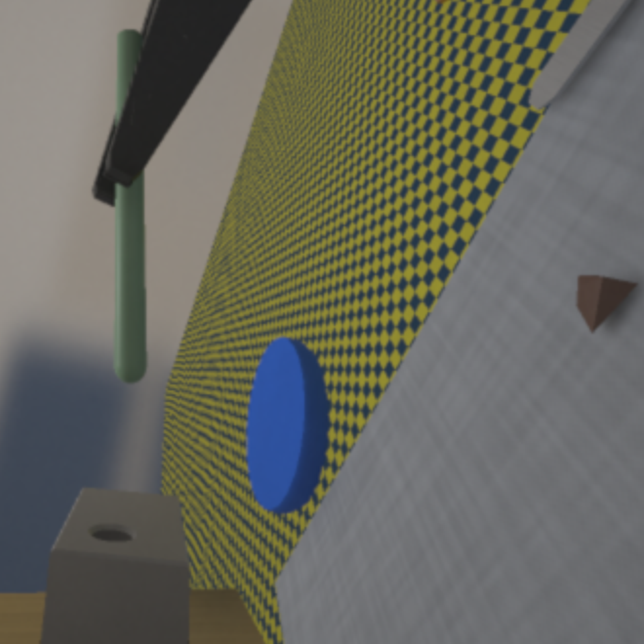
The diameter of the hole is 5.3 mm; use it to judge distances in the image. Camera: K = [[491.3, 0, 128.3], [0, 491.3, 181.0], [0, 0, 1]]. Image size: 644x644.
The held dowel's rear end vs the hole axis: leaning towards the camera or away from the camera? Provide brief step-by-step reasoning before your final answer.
If it were straight, the held dowel would be seen about 86° from end-on
It's seen about 90° from end-on
Its rear end leans 90 - 86 = 4° away from the camera, so its tip points towards the camera
=> Away

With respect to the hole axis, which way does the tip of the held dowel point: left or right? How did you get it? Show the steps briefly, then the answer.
Tip at (130, 383)
50 mm back along its center line: (129, 94)
If it were straight, that would be at (148, 86)
The difference has a component of 18.7 px left
At about 5.43 px/mm, that's 18.7 / 5.43 = 3.4 mm
Its rear end leans asin(3.4 / 50) = 4° that way, so its tip points right
=> Right

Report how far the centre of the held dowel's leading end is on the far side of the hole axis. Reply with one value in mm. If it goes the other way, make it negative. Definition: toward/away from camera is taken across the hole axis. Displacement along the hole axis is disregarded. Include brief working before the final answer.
Tip at (130, 383), hole at (112, 532)
Gap along the axis ≈ 17.7 mm
Pushed straight in, it lands at (122, 521)
Its miss has a component of 11.2 px away from the camera
Scale that way ≈ 2.64 px/mm
Offset = 11.2 / 2.64 = 4.2 mm
=> 4.2

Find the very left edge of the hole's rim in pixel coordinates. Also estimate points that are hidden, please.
(92, 530)

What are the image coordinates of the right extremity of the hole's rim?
(132, 534)

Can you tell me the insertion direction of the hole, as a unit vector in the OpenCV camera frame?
[-0.07, 0.95, -0.32]

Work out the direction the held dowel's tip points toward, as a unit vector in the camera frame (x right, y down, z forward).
[0.00, 0.93, -0.37]
